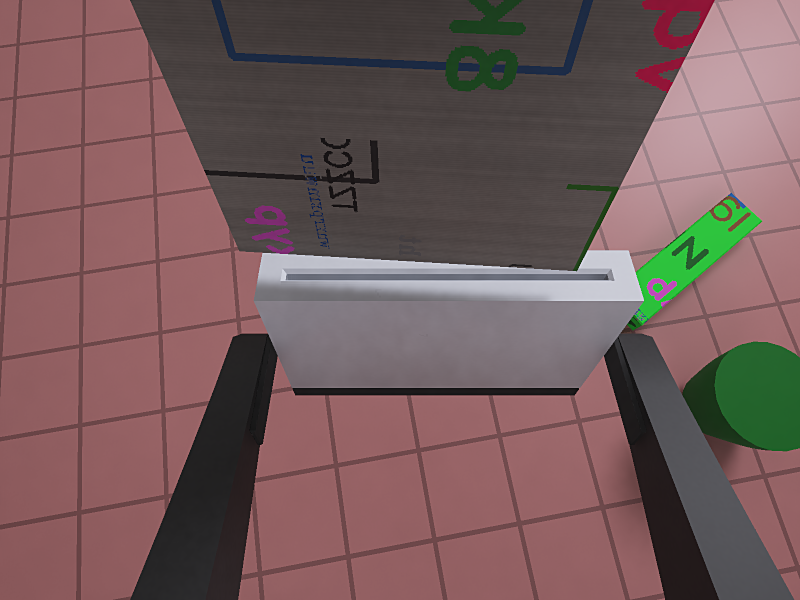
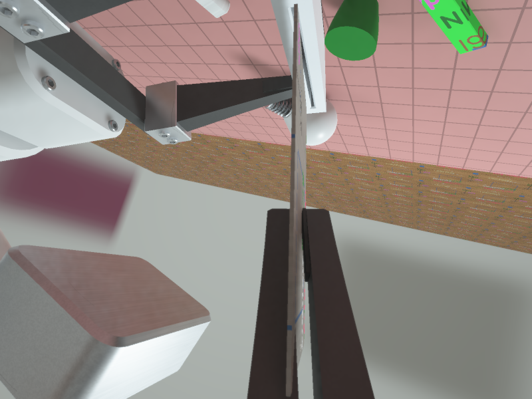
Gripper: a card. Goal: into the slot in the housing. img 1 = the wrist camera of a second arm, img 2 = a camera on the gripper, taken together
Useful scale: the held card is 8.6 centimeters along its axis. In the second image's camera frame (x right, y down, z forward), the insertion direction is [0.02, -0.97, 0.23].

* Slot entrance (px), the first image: (447, 274)
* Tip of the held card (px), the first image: (406, 259)
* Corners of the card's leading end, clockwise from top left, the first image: (249, 248), (567, 266), (567, 271), (248, 252)
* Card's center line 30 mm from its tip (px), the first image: (409, 97)
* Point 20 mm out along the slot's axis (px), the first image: (458, 188)
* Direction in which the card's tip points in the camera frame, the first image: [0.00, 0.53, 0.85]
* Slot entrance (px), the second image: (305, 69)
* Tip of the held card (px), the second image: (301, 69)
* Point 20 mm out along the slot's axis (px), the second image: (305, 123)
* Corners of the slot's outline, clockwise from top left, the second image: (291, 12), (296, 11), (314, 106), (311, 106)
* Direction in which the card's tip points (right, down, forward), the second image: [0.04, -0.97, 0.22]
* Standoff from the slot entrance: 0.45 cm
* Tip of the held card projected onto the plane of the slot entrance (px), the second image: (301, 56)
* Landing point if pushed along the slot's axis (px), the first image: (405, 276)
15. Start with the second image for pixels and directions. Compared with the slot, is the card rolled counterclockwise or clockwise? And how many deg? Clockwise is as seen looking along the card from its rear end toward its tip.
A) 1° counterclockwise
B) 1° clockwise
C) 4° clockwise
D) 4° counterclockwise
C
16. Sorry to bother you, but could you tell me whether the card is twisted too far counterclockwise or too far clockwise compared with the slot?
Clockwise
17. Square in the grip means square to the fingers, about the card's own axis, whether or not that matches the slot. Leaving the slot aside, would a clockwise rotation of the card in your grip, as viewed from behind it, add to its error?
No
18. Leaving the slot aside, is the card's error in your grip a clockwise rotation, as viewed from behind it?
No
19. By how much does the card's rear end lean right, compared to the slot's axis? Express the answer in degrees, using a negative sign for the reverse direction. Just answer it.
-1
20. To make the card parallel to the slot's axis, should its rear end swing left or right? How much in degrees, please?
Right, 1°
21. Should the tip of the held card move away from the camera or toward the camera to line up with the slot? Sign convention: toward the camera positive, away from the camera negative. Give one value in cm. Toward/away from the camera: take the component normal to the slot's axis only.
-0.69
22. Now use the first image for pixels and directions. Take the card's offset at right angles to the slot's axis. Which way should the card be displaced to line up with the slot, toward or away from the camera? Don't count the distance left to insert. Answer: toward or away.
away
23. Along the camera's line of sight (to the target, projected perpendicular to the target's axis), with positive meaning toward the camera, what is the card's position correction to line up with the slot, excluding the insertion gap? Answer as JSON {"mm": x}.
{"mm": -0.9}
